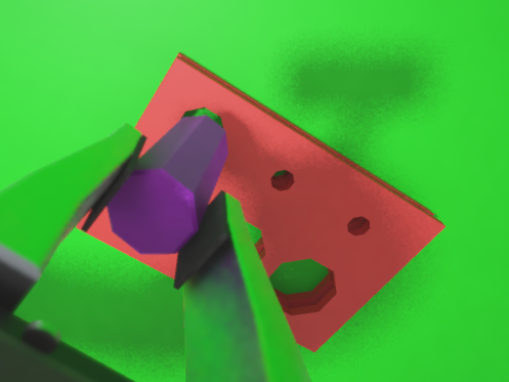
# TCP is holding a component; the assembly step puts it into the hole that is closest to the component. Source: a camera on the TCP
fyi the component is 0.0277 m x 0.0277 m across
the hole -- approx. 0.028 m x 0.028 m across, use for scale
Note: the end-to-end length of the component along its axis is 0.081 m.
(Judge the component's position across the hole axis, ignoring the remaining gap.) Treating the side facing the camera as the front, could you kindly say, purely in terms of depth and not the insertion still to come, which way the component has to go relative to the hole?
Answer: Toward the back
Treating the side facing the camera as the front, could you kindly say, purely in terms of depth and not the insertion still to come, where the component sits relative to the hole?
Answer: In front of it
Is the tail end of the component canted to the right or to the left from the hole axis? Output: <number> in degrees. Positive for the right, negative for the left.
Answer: -9
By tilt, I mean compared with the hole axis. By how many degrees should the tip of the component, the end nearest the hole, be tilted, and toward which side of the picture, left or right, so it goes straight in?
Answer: 9° to the left
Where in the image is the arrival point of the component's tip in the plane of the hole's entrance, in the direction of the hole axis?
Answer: [201, 115]
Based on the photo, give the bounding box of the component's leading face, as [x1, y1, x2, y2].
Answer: [172, 117, 225, 168]
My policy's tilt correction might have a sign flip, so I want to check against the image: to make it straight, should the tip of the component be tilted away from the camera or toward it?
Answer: The tip should be tilted toward the camera.
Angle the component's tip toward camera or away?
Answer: toward
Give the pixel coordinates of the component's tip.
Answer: [199, 143]
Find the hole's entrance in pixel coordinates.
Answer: [200, 131]
